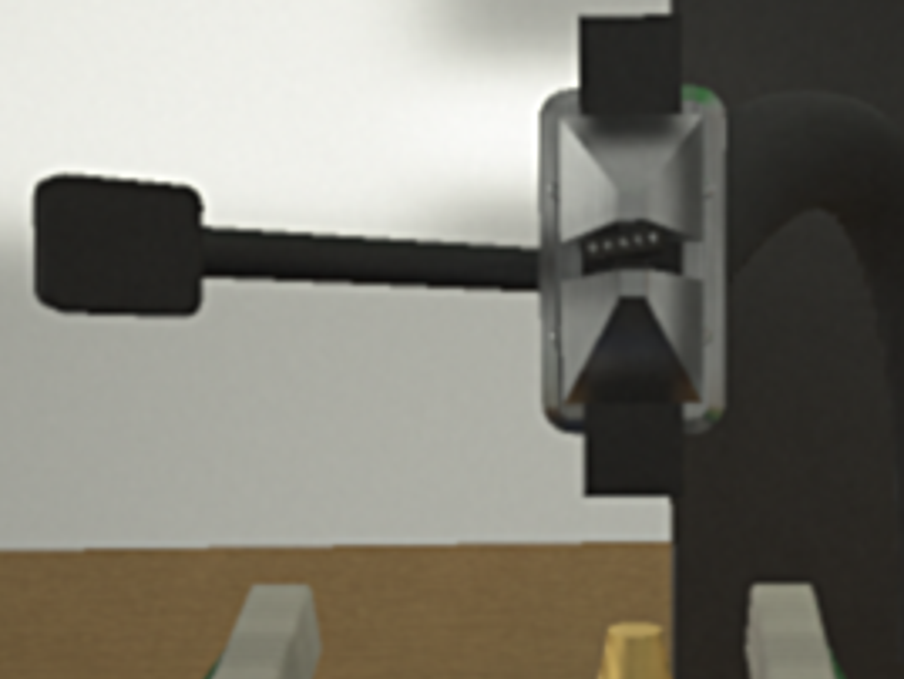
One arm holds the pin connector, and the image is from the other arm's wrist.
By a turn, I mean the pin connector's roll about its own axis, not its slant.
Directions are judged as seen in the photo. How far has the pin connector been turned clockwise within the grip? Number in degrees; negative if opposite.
-8

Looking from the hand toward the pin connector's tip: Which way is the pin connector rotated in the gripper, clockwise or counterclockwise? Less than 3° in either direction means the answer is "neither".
clockwise

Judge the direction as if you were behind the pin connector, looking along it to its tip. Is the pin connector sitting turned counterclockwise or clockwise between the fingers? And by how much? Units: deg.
8° clockwise

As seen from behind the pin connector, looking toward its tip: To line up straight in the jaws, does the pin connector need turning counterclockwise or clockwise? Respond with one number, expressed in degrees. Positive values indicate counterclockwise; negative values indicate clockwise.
8

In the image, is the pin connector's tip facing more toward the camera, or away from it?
toward
